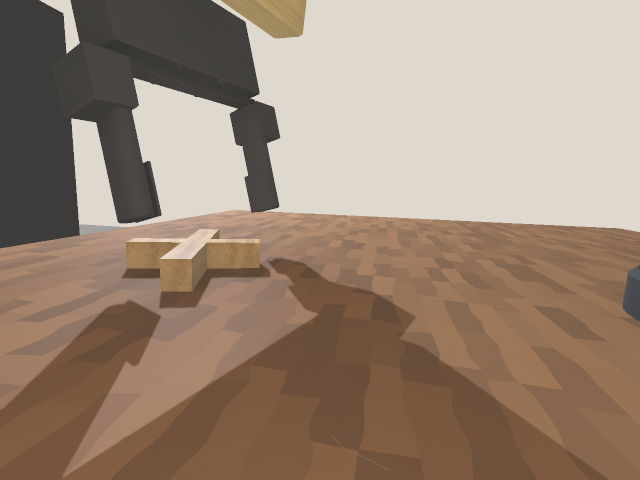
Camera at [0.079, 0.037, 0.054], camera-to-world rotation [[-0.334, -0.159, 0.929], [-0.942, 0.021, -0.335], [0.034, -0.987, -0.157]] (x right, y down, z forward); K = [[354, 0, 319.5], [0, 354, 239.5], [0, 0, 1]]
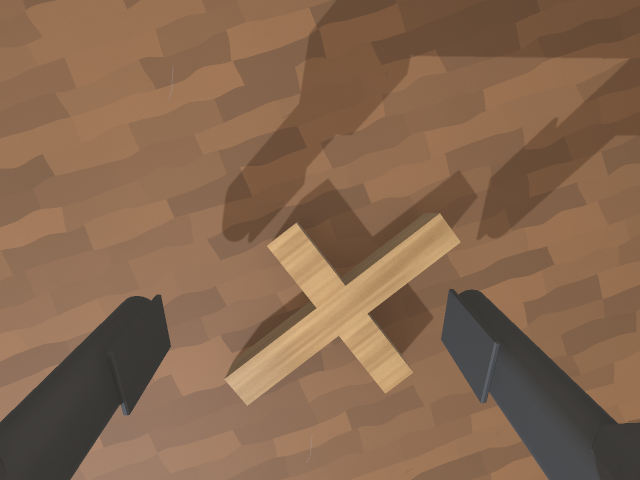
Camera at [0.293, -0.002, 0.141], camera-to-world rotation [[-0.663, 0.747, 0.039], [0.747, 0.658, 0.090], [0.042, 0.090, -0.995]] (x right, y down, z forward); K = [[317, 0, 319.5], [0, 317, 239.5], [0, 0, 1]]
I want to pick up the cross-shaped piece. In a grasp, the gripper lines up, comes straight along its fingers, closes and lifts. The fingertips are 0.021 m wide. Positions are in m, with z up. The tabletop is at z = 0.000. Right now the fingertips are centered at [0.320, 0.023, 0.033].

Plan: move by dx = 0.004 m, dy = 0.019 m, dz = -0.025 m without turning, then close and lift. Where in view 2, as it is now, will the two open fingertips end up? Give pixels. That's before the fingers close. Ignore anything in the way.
[221, 337] and [444, 331]

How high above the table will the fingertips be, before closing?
0.008 m

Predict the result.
It's held firmly, and lifts cleanly.

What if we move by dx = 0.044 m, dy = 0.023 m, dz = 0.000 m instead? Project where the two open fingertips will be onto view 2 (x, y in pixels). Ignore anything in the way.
[136, 452] and [406, 442]

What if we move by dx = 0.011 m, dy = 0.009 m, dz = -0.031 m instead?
[197, 328] and [412, 323]

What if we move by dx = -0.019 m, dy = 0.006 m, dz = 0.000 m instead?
[217, 291] and [493, 286]
